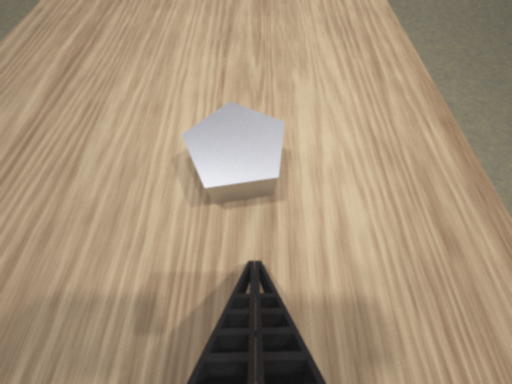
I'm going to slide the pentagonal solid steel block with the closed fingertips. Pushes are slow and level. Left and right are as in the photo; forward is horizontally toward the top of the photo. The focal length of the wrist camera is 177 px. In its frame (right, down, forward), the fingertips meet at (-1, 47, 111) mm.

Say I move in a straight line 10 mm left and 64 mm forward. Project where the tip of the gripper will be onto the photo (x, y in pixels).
(241, 177)

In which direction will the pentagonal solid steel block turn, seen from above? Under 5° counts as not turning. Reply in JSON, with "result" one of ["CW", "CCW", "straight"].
{"result": "straight"}

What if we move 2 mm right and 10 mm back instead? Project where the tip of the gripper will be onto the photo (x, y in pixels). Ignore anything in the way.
(258, 286)
